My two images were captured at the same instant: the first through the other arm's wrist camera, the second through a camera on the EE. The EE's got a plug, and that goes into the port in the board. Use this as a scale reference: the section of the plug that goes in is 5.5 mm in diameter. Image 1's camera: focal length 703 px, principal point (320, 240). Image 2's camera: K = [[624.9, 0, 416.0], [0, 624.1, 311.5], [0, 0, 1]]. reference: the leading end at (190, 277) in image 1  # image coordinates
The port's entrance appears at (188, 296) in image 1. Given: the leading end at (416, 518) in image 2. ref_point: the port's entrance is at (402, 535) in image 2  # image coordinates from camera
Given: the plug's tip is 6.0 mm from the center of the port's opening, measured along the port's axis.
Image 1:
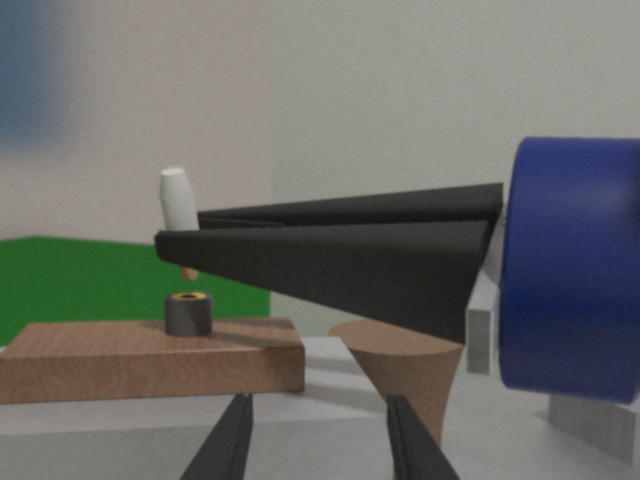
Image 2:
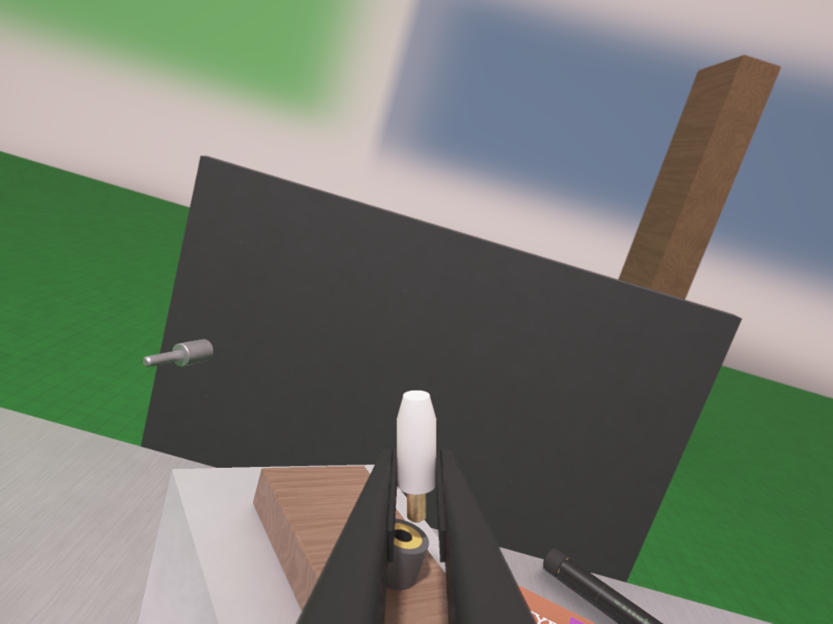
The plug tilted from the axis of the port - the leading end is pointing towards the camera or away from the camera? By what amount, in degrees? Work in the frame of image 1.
away, 15 degrees
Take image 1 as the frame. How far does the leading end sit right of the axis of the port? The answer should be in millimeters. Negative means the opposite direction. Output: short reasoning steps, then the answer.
Leading end at (190, 277), port at (188, 296)
Gap along the axis ≈ 6.0 mm
Pushed straight in, it lands at (190, 295)
Its miss has a component of 2.2 px right
Scale that way ≈ 3.02 px/mm
Offset = 2.2 / 3.02 = 0.7 mm
So: 0.7
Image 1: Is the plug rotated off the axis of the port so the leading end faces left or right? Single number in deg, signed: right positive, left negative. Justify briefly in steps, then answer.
Leading end at (190, 277)
30 mm back along its center line: (176, 194)
If it were straight, that would be at (189, 188)
The difference has a component of 13.0 px left
At about 3.12 px/mm, that's 13.0 / 3.12 = 4.2 mm
Its top leans asin(4.2 / 30) = 8° that way, so its leading end points right
So: 8
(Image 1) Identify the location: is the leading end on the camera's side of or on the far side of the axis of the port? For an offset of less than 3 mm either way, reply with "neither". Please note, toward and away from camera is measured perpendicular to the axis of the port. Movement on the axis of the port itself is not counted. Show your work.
Image 1: leading end at (190, 277), port at (188, 296)
Image 2: leading end at (416, 518), port at (402, 535)
Let g be the gap along the axis, d the offset away from image 1's camera, and s the offset to the right in image 1
s ≈ 0.7 mm
In image 1 it looks 6.3 mm out along the axis: 0.98 g + 0.21 d = 6.3
In image 2 it looks 2.2 mm across the axis (right is positive): 0.76 d + 0.65 s = 2.2
Solving: g = 5.9 mm, d = 2.3 mm
So: neither
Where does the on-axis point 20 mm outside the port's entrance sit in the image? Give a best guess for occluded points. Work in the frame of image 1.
(187, 237)
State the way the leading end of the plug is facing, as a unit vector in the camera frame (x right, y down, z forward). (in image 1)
[0.08, 0.92, 0.39]
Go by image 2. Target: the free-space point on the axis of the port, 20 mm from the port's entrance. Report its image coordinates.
(422, 474)
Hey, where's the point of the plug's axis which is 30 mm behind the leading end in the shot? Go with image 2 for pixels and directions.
(416, 421)
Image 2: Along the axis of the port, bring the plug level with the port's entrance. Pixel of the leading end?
(410, 536)
